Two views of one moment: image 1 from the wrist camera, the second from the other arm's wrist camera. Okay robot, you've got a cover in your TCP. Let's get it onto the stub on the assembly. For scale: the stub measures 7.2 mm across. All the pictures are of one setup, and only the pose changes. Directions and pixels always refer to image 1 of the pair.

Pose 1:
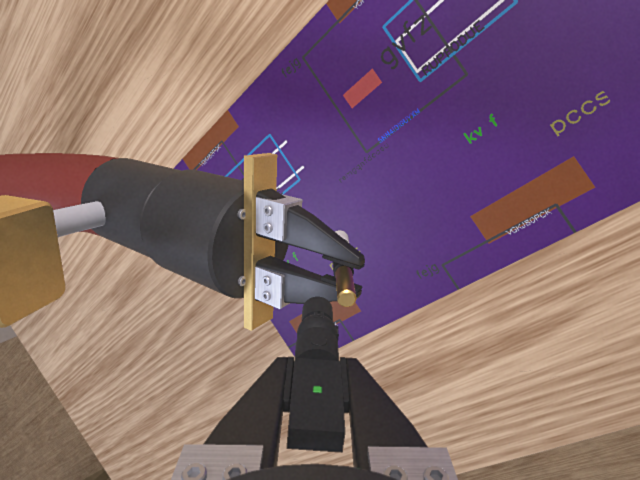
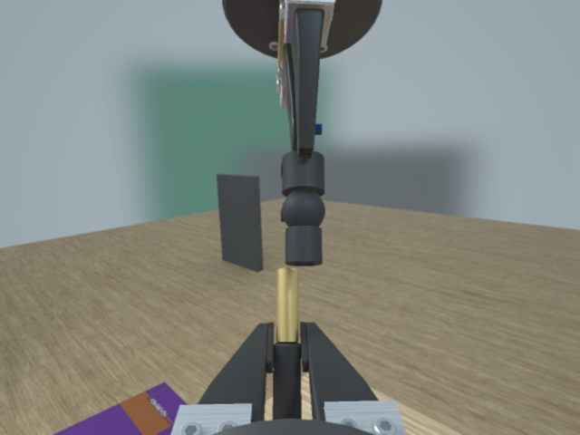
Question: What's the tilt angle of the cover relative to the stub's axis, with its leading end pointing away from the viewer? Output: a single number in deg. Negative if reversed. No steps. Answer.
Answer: 0
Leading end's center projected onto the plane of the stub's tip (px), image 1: (317, 309)
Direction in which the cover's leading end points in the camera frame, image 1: [0.00, -0.35, 0.94]

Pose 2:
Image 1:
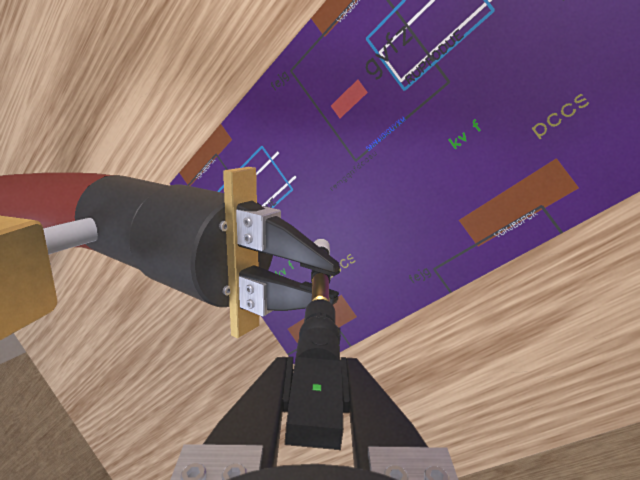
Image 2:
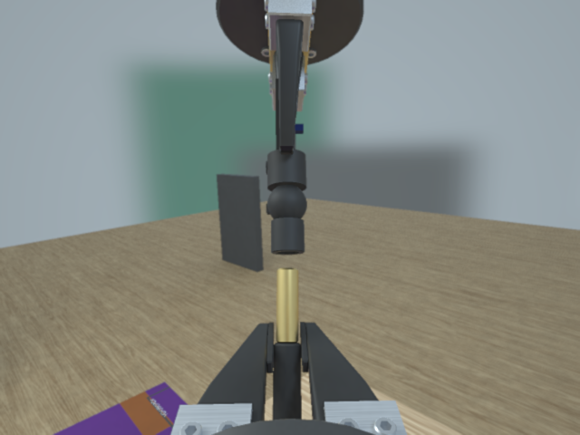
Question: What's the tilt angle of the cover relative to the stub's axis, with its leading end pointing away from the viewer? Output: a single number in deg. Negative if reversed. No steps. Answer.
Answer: 1
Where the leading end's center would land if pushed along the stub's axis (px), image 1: (320, 305)
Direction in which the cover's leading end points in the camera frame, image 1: [0.03, -0.32, 0.95]

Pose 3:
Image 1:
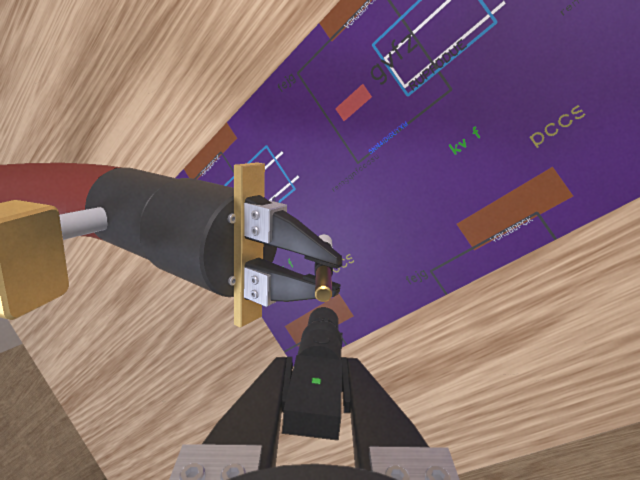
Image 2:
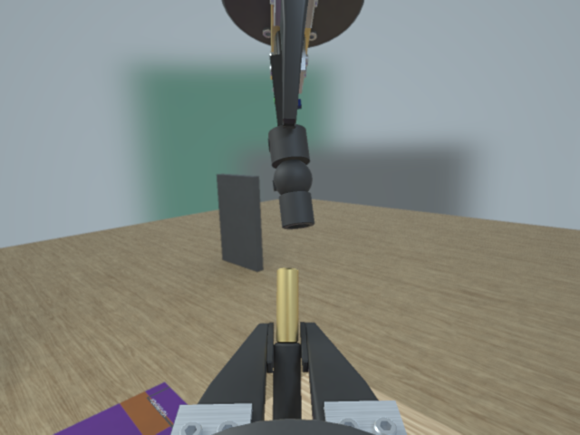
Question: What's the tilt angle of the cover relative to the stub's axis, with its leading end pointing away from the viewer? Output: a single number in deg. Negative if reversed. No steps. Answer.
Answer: 7
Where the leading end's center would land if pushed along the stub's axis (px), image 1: (323, 302)
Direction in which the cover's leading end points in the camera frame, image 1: [0.06, -0.21, 0.98]

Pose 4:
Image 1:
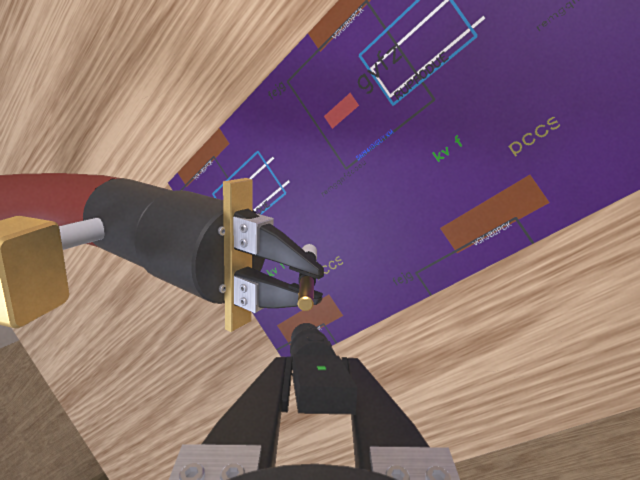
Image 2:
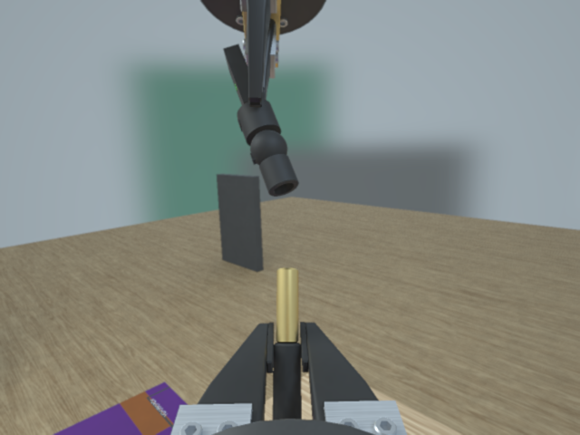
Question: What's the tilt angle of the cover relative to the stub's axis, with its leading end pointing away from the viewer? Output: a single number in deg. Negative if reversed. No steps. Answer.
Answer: 20
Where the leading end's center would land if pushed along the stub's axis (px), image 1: (308, 301)
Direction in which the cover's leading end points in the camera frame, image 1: [-0.12, -0.01, 0.99]
